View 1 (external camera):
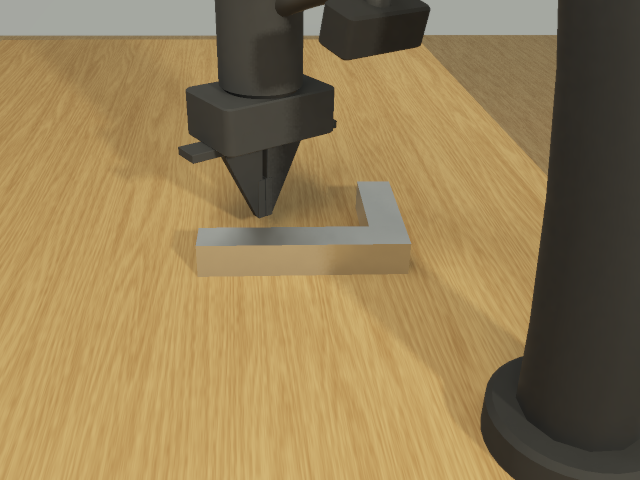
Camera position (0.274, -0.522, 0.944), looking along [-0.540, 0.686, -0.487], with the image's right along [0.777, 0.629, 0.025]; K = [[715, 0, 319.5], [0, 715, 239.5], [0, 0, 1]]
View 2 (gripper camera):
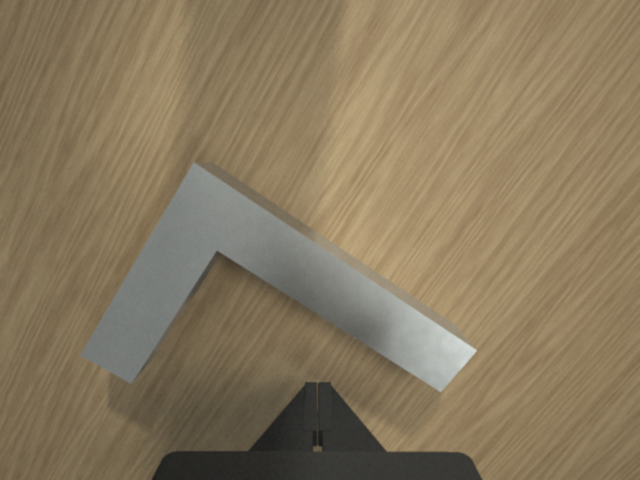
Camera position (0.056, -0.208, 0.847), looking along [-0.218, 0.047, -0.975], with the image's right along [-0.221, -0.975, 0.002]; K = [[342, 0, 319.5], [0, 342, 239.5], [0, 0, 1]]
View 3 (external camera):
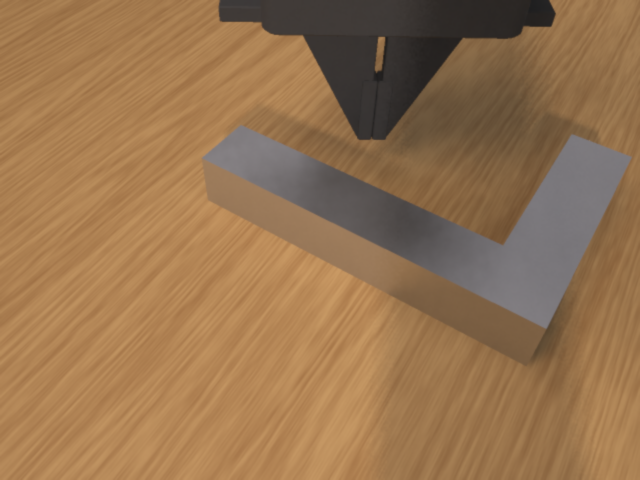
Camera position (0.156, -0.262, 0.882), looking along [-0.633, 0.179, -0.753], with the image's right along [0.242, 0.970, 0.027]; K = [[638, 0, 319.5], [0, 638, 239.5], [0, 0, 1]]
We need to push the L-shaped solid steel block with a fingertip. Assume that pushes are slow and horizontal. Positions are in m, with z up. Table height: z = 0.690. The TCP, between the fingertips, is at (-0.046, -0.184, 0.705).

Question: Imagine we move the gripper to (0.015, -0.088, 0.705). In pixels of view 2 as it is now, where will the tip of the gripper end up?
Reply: (77, 314)

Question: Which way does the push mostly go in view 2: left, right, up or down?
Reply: left

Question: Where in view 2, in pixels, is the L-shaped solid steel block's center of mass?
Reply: (268, 282)

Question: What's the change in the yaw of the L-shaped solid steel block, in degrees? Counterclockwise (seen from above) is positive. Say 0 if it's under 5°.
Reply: -26

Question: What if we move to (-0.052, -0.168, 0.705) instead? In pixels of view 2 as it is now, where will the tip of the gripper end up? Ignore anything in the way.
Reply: (288, 407)
